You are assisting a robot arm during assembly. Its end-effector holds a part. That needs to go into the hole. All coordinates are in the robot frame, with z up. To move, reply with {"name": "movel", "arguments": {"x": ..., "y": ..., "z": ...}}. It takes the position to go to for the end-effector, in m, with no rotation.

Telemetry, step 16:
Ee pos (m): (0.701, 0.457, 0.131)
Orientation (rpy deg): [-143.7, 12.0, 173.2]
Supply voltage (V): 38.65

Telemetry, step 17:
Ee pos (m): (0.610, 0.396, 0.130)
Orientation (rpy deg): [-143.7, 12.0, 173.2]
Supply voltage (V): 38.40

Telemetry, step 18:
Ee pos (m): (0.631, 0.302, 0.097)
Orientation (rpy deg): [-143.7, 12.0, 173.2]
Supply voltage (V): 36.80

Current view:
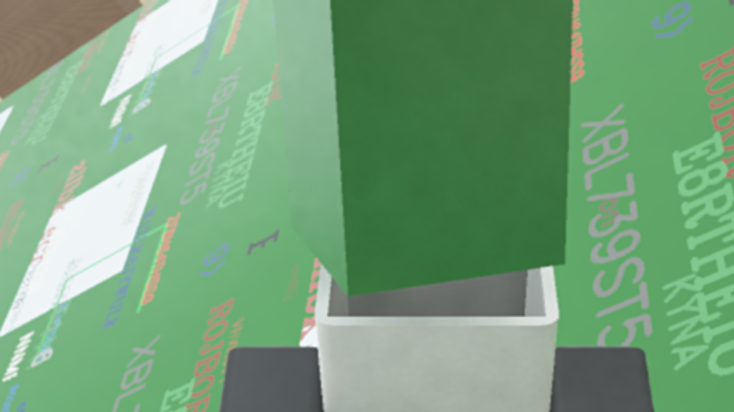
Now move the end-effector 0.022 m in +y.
{"name": "movel", "arguments": {"x": 0.631, "y": 0.324, "z": 0.097}}
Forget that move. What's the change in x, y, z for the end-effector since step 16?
(-0.070, -0.155, -0.034)
